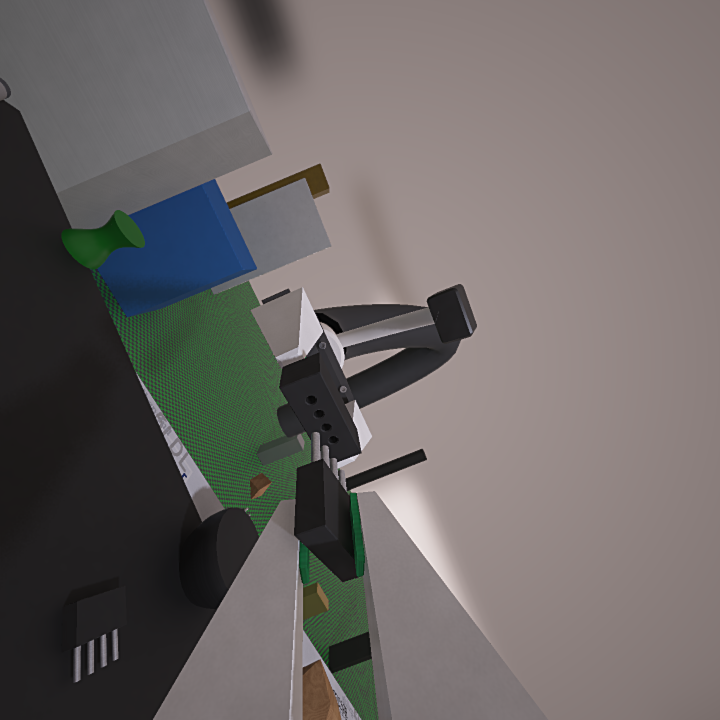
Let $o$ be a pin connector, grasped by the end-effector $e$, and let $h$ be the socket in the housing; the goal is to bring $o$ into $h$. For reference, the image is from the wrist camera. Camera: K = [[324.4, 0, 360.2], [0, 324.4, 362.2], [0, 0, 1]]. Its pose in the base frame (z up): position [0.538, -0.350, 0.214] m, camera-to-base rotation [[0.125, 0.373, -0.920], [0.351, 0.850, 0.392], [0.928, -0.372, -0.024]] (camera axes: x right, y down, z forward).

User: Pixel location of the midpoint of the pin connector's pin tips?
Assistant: (328, 454)
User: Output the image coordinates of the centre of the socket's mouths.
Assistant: (322, 421)
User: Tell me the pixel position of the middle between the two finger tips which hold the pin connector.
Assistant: (329, 503)
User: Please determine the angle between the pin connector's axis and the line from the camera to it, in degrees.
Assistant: 50°
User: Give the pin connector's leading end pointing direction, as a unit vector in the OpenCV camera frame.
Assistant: [-0.13, -0.56, 0.82]
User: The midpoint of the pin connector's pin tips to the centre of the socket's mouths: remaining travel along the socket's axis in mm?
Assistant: 20 mm
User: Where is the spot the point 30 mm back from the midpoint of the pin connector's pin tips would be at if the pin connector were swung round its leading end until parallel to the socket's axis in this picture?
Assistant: (333, 525)
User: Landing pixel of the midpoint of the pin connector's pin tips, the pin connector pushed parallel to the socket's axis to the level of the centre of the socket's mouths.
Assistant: (326, 422)
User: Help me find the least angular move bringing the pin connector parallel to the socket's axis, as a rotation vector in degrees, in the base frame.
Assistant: [0, -2, -6]
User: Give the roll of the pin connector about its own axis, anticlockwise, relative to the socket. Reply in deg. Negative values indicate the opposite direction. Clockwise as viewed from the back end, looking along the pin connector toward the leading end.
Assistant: +1
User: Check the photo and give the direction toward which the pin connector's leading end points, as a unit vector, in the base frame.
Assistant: [-0.98, -0.19, 0.07]
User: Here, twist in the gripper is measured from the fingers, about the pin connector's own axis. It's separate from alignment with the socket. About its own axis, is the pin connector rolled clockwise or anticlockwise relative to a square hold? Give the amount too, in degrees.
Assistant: anticlockwise, 22°
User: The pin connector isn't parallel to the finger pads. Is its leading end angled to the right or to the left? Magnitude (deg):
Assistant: 0°
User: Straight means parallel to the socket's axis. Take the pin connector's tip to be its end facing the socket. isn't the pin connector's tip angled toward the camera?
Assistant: yes
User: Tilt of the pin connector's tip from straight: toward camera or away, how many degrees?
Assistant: Toward, 6°
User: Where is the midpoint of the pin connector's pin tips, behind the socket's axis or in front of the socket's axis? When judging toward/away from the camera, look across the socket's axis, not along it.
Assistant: behind
